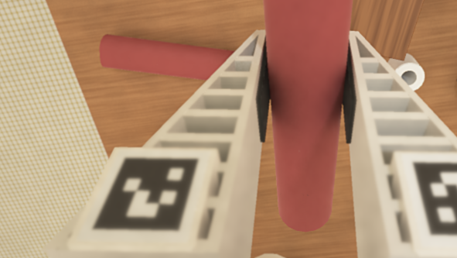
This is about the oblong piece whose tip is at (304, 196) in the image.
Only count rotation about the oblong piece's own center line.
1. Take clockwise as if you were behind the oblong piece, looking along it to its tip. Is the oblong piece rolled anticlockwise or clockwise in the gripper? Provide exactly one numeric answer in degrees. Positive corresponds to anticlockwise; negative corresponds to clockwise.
+2
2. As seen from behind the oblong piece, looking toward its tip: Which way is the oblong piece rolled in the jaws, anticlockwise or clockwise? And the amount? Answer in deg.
Anticlockwise, 2°
